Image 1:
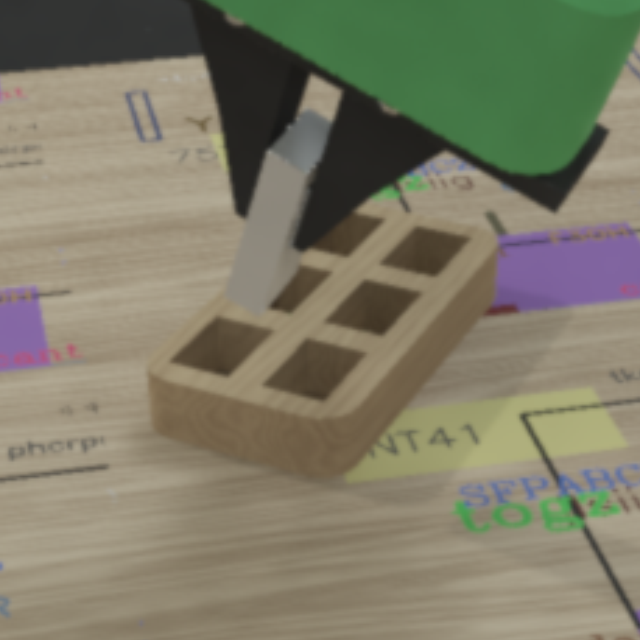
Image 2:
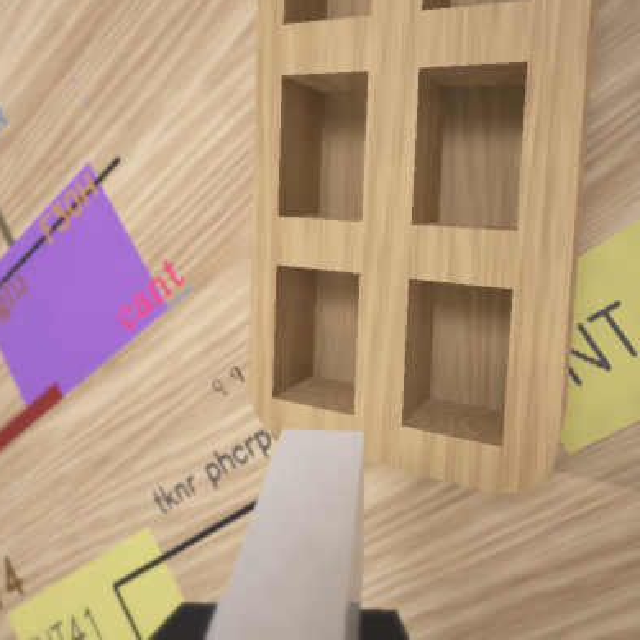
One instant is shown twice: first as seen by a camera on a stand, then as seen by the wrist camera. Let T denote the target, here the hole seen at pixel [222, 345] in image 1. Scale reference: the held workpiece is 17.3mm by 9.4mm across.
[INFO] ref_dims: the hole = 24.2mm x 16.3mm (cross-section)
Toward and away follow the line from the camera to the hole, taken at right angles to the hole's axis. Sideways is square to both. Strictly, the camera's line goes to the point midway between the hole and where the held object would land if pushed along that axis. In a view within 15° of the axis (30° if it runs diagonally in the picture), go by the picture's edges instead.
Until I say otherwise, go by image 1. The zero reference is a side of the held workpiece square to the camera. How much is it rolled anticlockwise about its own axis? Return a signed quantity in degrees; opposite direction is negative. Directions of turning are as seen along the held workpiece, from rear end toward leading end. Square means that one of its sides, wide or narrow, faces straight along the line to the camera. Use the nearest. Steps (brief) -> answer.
Across its leading end, its midline runs from (242, 274) to (277, 295)
Square to the camera, that would run from (240, 278) to (279, 291)
So it's rolled about 16° clockwise
So: -16

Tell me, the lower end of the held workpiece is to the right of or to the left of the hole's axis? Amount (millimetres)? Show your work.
Leading end at (260, 284), hole at (222, 345)
Gap along the axis ≈ 25.8 mm
Pushed straight in, it lands at (263, 383)
Its miss has a component of 39.2 px to the right
Scale that way ≈ 4.24 px/mm
Offset = 39.2 / 4.24 = 9.2 mm
So: right, 9.2 mm

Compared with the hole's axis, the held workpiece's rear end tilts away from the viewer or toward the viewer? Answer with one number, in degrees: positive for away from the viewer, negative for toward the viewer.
-20

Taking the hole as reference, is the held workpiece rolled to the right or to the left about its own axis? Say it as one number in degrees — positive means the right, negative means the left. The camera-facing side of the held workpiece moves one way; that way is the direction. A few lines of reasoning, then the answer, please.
Across its leading end, its midline runs from (242, 274) to (277, 295)
Matched to the hole, that would run from (242, 274) to (277, 295)
So it's rolled about 0°
So: 0

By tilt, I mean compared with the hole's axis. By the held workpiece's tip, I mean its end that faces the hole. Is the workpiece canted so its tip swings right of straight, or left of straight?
Left

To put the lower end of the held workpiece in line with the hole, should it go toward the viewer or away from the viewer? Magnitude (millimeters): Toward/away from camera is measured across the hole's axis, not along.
away, 17.5 mm

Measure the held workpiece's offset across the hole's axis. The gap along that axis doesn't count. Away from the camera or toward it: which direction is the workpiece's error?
Toward the camera.
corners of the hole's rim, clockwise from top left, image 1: (167, 362), (216, 316), (275, 330), (228, 377)
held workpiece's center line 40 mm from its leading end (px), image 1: (301, 156)
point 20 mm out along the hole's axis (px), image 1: (218, 271)
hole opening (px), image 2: (314, 338)
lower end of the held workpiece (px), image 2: (324, 493)
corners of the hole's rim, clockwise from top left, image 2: (276, 265), (359, 273), (354, 415), (272, 398)
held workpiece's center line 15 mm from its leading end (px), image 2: (304, 604)
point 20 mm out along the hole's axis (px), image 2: (242, 369)
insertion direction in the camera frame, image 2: [0.39, -0.06, 0.92]
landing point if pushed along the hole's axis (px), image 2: (401, 418)
